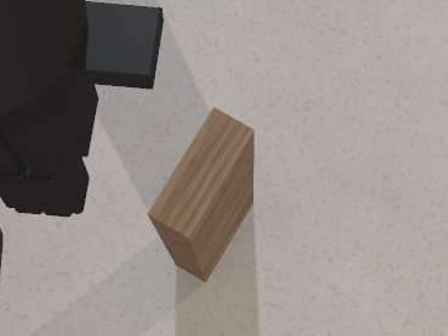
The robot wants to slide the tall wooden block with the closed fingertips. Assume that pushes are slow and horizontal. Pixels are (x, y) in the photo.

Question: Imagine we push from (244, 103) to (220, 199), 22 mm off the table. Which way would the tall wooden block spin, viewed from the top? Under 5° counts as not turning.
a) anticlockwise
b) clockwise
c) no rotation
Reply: c

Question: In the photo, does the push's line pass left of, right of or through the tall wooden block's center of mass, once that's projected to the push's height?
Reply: Through it

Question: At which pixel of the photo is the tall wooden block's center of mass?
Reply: (209, 207)
